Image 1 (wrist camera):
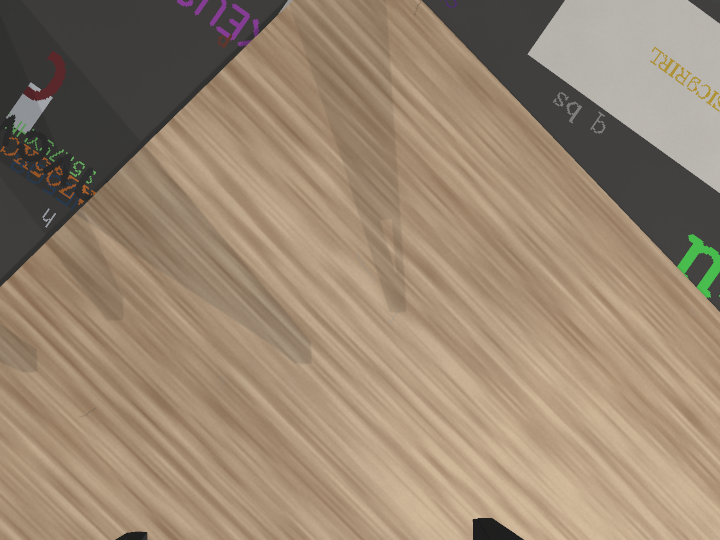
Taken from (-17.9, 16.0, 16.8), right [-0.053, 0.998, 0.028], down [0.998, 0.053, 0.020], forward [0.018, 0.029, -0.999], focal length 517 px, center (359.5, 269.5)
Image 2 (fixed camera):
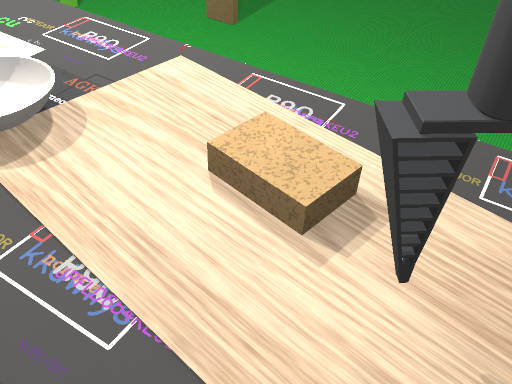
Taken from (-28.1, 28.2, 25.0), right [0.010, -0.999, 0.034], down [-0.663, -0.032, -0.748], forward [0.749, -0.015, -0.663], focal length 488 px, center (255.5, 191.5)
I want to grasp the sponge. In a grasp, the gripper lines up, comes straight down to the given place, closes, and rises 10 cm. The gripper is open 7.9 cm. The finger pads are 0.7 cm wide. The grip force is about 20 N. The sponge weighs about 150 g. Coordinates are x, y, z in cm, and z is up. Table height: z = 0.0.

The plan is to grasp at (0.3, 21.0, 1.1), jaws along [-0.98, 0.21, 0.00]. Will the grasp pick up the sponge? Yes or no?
No
